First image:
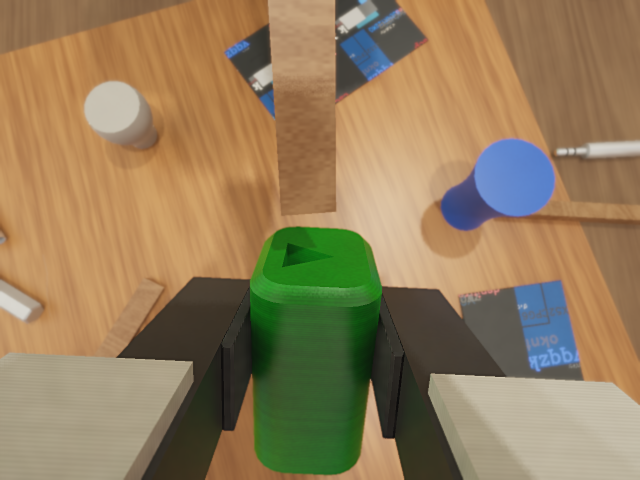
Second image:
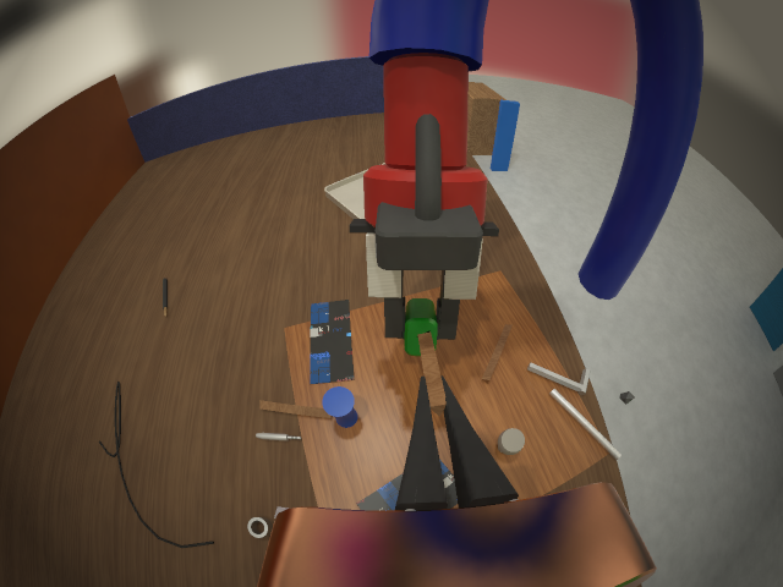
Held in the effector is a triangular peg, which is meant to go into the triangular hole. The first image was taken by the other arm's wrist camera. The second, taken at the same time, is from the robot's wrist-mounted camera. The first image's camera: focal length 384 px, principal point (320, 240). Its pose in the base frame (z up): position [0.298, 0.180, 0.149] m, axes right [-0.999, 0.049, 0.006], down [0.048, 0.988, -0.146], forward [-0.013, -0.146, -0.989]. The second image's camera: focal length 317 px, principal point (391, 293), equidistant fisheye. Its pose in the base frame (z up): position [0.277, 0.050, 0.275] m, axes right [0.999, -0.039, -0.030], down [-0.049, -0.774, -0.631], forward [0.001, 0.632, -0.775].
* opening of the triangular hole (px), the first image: (301, 255)
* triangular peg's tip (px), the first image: (306, 209)
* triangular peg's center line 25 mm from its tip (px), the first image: (300, 48)
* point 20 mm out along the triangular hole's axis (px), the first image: (304, 154)
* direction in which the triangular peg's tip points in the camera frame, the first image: [0.02, 0.93, 0.37]
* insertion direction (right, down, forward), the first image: [-0.05, 0.92, 0.39]
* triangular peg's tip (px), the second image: (424, 336)
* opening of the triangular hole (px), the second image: (425, 337)
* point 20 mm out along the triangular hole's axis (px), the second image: (425, 350)
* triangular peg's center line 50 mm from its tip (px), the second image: (432, 378)
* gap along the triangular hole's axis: 12 mm
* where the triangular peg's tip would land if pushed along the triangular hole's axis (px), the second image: (424, 329)
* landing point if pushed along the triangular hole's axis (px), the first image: (304, 270)
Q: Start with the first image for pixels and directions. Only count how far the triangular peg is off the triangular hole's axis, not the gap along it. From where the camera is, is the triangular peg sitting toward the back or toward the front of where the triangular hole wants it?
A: front
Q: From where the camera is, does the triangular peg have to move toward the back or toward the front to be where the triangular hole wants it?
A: back
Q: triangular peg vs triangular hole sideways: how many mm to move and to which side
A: 1 mm, left
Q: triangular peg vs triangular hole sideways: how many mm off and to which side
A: 1 mm, right
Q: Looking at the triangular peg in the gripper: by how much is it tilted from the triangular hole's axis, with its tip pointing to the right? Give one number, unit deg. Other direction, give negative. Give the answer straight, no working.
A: 4
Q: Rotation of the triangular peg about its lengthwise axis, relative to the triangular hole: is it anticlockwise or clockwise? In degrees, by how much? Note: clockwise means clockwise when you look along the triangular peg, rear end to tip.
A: clockwise, 19 deg
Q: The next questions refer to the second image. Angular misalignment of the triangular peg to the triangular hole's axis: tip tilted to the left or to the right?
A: left
